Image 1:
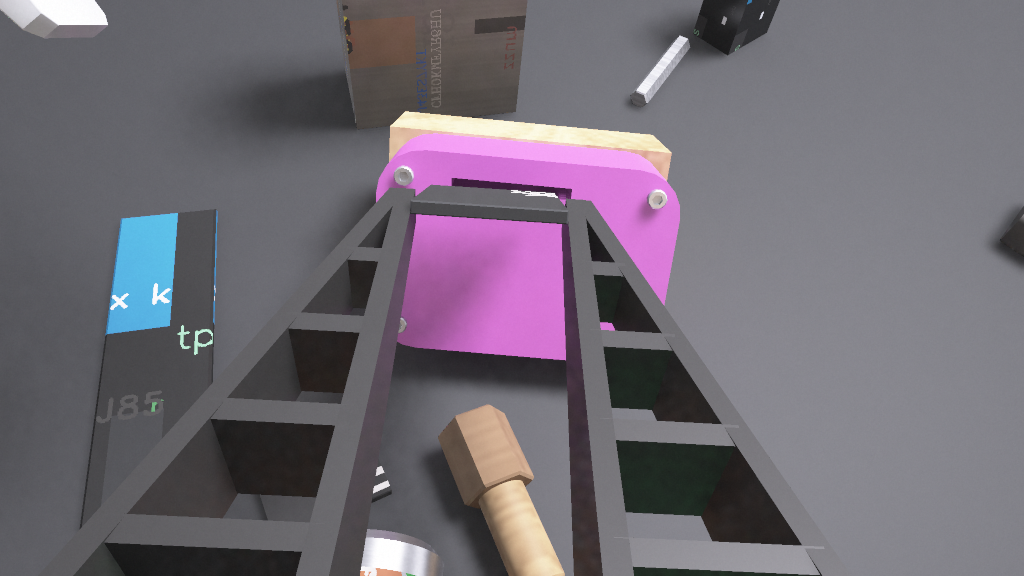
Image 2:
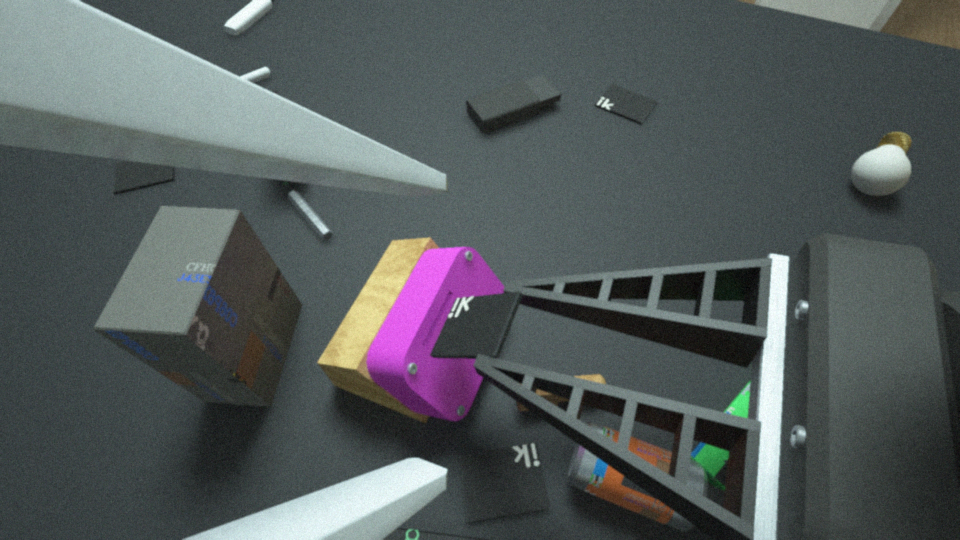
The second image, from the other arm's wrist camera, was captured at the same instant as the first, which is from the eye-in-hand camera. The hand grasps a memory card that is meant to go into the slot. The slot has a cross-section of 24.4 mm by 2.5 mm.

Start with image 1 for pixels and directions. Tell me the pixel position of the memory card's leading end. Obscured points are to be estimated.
(492,194)
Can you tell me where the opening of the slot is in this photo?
(511,189)
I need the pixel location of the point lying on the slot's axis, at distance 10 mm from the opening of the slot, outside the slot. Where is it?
(511,201)
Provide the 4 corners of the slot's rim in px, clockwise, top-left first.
(451,177), (572,188), (570,200), (451,189)
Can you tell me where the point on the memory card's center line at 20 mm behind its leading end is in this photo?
(490,204)
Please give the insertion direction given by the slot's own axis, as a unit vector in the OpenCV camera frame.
[0.00, -0.36, 0.93]
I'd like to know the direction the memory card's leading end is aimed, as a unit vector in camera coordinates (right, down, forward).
[-0.01, -0.20, 0.98]
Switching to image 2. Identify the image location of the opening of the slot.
(438,318)
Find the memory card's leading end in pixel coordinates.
(444,327)
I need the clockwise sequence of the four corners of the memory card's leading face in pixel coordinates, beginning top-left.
(455,298), (459,301), (433,358), (429,355)
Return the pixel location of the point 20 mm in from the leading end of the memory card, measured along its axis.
(483,325)
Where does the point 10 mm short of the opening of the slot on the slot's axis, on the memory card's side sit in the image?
(458,319)
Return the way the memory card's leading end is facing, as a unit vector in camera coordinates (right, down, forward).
[-0.70, 0.12, 0.71]
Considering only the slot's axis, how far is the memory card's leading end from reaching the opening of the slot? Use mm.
5 mm
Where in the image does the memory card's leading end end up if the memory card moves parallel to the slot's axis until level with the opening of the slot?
(434,326)
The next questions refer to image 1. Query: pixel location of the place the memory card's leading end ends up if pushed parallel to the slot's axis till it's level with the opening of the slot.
(493,187)
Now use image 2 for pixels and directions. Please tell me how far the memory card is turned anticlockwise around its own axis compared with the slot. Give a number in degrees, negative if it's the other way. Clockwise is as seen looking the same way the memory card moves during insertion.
1.4
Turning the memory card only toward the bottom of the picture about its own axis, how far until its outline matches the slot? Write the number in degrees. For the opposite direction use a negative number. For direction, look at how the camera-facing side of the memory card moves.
-1.4
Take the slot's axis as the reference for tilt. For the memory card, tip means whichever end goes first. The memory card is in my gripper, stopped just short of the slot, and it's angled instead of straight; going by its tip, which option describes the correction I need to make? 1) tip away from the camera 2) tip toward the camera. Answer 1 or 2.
2
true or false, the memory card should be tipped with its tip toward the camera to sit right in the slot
true
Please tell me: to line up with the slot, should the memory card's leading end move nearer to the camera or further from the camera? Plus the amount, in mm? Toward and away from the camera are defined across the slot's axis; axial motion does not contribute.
2 mm further
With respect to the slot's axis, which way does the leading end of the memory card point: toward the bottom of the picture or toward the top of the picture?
down
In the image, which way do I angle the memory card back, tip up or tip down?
Tip up
